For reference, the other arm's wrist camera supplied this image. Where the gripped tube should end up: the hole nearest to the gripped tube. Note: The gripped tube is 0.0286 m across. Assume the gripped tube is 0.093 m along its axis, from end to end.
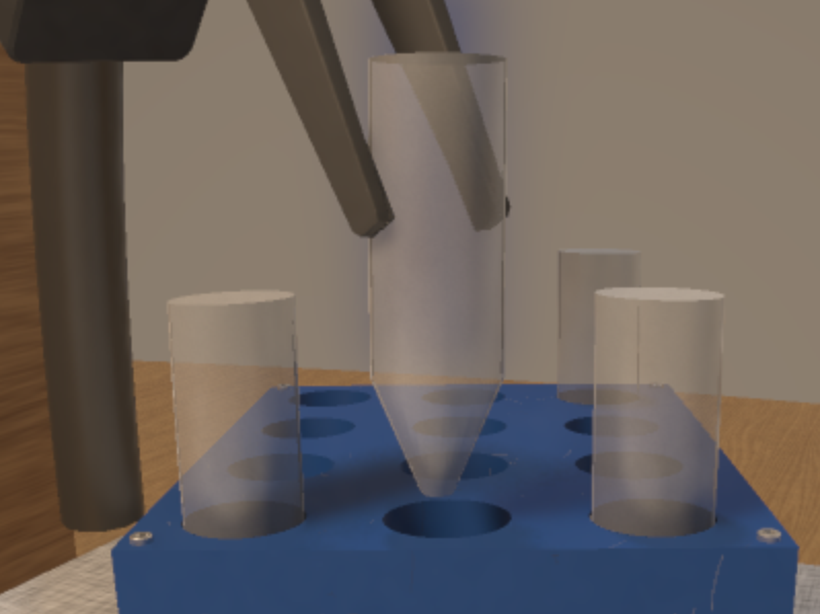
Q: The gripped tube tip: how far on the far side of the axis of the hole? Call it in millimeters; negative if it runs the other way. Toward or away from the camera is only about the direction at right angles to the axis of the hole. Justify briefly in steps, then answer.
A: Leading end at (437, 492), hole at (446, 517)
Gap along the axis ≈ 8.3 mm
Pushed straight in, it lands at (438, 528)
Its miss has a component of 10.1 px nearer to the camera
Scale that way ≈ 1.35 px/mm
Offset = 10.1 / 1.35 = 7.5 mm
So: -7.5
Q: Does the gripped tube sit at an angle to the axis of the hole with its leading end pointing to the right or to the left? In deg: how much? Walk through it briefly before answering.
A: Leading end at (437, 492)
50 mm back along its center line: (437, 264)
If it were straight, that would be at (434, 263)
The difference has a component of 2.7 px to the right
At about 4.77 px/mm, that's 2.7 / 4.77 = 0.6 mm
Its top leans asin(0.6 / 50) = 1° that way, so its leading end points to the left
So: 1° left
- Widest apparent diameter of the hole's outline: 129 px
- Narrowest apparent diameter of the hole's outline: 39 px
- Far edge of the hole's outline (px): (446, 499)
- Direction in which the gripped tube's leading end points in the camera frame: [-0.01, 0.95, 0.31]
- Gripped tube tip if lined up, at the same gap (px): (446, 482)
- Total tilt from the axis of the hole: 1°
